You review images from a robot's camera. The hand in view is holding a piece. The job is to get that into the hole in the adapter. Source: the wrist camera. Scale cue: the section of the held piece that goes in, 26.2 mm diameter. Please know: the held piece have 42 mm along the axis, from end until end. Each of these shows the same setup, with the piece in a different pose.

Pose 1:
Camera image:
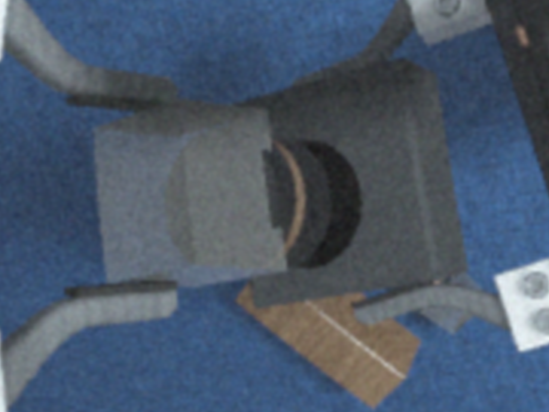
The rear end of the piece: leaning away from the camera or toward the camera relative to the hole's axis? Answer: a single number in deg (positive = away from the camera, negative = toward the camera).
2

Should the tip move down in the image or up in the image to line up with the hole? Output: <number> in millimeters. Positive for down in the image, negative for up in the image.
-0.3

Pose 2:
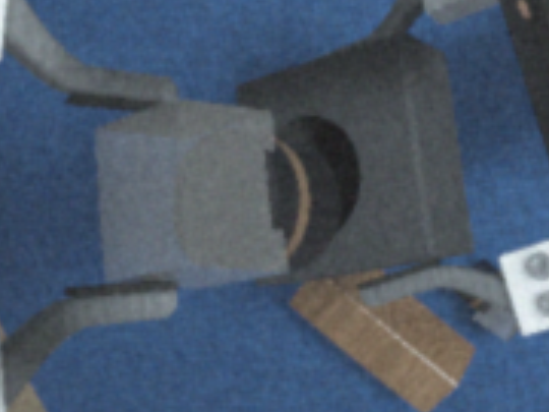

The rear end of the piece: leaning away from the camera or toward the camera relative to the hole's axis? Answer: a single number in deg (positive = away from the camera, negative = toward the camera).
1

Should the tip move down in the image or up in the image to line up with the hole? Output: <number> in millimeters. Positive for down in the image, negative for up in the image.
-5.9

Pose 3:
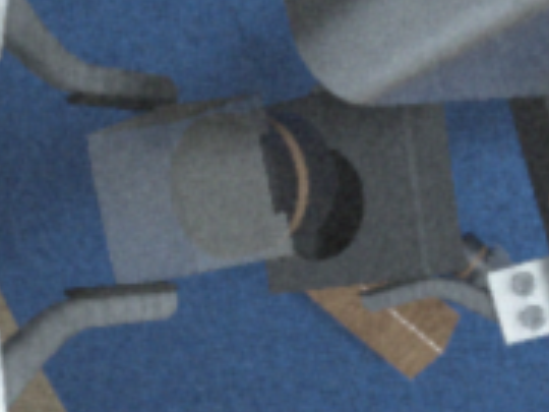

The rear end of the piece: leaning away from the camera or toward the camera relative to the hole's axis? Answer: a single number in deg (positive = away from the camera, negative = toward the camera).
0

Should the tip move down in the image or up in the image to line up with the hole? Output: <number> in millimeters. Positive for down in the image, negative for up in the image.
5.7

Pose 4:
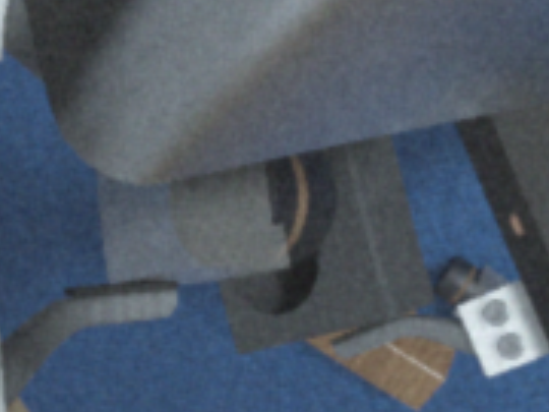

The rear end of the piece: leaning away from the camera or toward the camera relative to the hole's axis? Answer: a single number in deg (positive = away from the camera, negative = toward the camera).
0

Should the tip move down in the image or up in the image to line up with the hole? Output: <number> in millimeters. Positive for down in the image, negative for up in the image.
11.3

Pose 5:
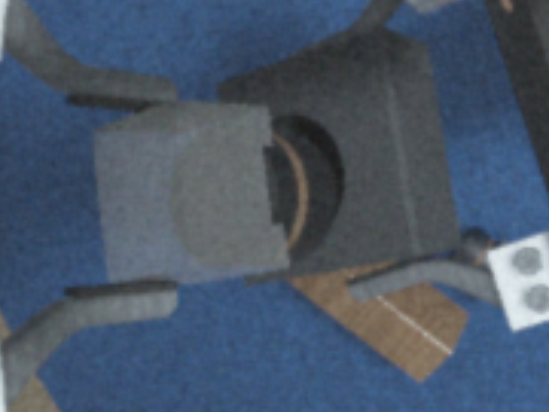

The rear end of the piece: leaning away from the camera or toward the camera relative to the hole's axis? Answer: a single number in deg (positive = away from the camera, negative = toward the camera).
-1

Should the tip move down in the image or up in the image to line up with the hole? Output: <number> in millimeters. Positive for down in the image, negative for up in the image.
-3.8

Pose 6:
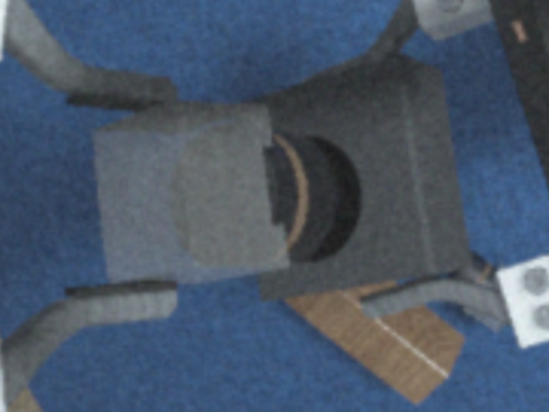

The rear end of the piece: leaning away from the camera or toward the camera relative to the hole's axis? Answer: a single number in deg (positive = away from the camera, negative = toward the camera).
0

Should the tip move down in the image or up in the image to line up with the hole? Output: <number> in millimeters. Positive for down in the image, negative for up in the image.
0.0

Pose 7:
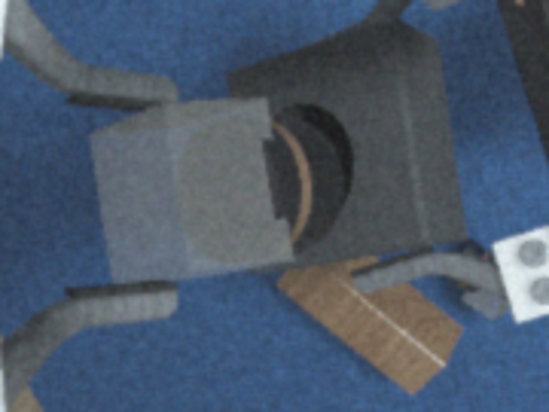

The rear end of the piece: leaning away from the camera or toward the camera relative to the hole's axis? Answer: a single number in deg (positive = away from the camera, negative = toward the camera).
4

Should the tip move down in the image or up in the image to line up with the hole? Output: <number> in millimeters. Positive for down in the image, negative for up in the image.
-3.7
